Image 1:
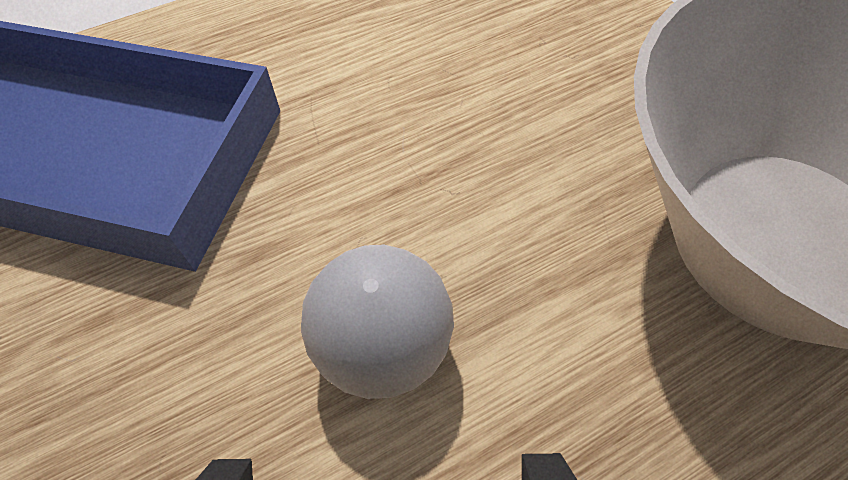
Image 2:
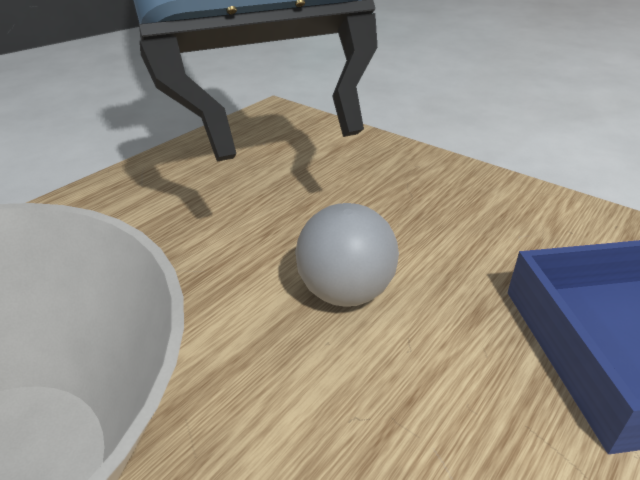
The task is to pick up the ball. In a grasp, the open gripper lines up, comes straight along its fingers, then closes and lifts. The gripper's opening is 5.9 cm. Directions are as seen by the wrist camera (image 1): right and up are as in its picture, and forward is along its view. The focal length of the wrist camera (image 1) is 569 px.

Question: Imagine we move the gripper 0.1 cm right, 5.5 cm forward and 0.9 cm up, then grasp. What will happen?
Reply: It slips out as the fingers close.
